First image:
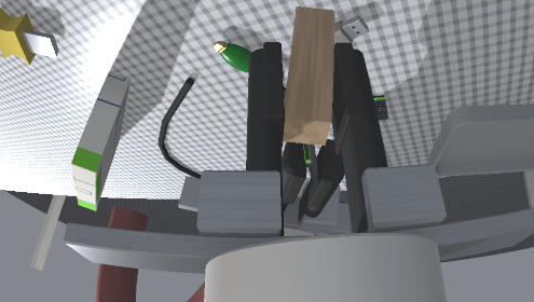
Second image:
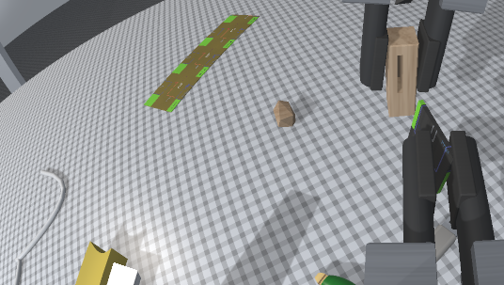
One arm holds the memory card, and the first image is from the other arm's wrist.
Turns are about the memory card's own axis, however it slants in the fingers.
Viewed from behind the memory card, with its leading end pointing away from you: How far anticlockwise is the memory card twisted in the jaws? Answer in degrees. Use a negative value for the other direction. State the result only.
-11
